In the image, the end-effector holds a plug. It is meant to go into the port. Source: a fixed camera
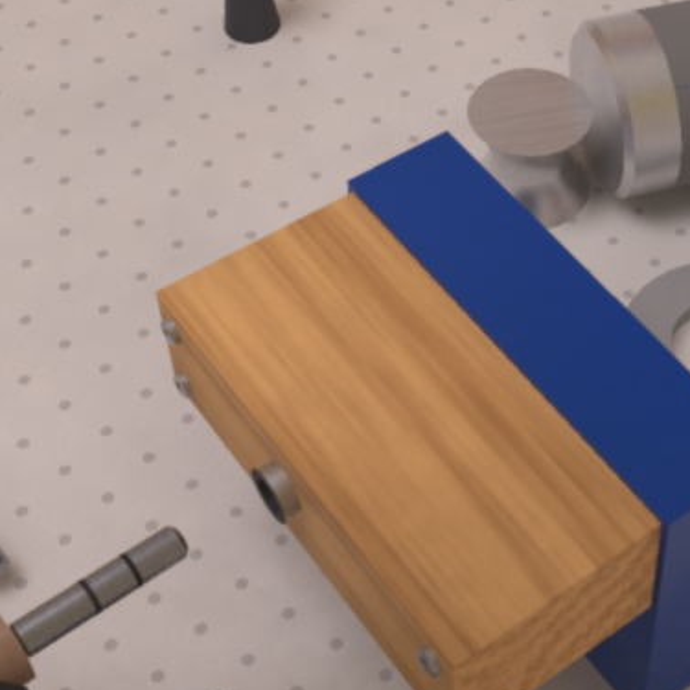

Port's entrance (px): [268, 496]
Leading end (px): [181, 538]
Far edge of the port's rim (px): [264, 498]
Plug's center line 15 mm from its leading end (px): [100, 589]
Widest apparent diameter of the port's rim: 40 px
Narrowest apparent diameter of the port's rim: 9 px
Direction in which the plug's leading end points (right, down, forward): [0.73, -0.45, 0.52]
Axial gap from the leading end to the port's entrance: 16 mm
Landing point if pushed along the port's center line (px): [265, 488]

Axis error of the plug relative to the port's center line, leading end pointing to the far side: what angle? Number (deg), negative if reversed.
+3

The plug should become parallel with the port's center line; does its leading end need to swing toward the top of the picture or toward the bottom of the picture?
Down

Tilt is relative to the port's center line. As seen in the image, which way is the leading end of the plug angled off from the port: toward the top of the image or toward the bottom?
top
